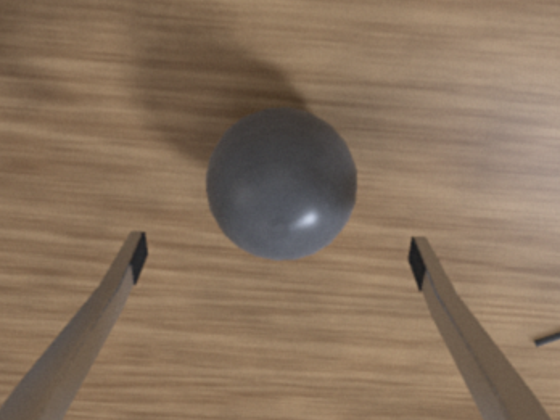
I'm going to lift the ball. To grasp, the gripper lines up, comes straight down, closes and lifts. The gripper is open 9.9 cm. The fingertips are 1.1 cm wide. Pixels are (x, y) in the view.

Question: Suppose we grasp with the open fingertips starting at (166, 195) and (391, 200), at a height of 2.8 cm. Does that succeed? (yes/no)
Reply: yes
